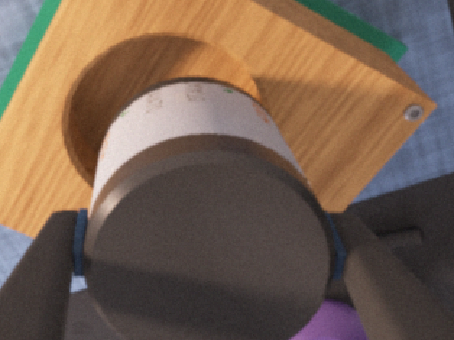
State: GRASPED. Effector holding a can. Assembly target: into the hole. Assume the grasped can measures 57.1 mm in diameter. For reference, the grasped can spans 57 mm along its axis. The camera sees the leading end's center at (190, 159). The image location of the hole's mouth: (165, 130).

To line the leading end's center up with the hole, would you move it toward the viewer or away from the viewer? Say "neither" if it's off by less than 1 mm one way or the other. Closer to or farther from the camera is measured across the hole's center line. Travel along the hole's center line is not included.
toward
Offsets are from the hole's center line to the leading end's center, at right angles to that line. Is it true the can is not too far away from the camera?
No
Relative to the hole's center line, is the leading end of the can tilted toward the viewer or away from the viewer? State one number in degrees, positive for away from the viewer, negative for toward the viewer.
+8
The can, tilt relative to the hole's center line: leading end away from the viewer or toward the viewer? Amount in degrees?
8 deg away
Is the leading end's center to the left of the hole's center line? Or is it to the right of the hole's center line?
right
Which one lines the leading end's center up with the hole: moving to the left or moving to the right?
left
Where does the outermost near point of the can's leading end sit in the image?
(182, 80)
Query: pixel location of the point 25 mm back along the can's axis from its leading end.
(197, 199)
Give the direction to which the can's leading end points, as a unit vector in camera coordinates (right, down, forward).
[0.02, -0.31, 0.95]
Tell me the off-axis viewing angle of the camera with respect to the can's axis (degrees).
26
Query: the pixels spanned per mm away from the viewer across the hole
2.6
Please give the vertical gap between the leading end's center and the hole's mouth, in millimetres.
9.3
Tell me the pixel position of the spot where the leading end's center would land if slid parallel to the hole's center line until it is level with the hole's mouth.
(188, 144)
